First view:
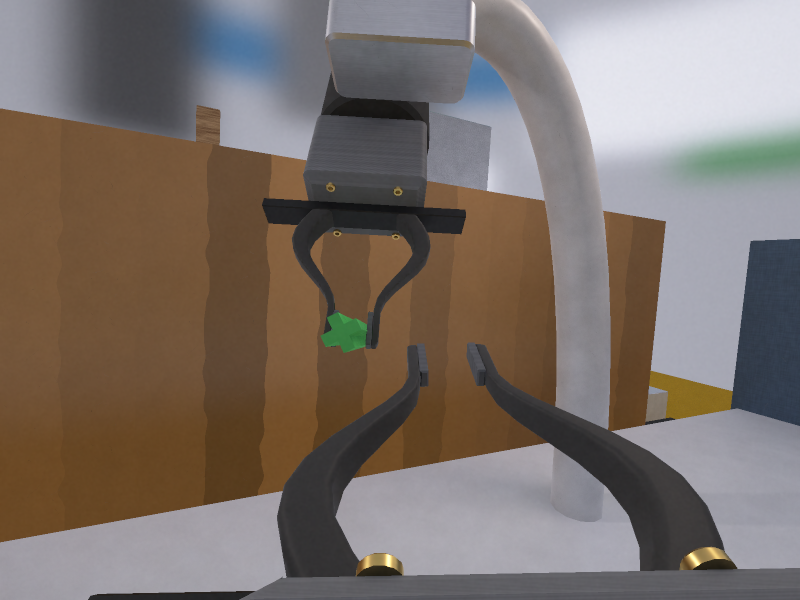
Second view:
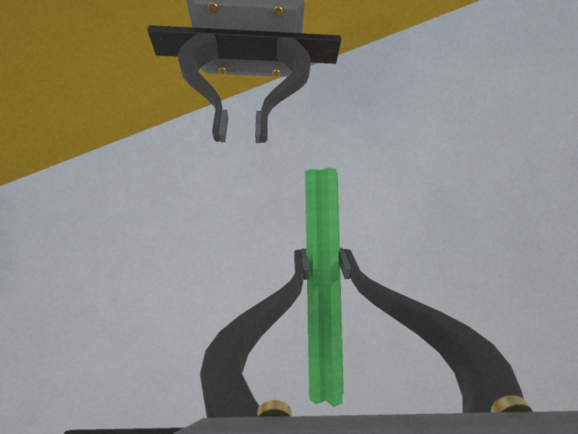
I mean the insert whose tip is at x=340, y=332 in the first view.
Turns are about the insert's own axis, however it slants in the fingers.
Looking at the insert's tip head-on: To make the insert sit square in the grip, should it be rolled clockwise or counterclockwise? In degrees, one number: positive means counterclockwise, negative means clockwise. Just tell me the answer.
-29

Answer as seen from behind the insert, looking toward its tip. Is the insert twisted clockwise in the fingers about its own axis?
Yes
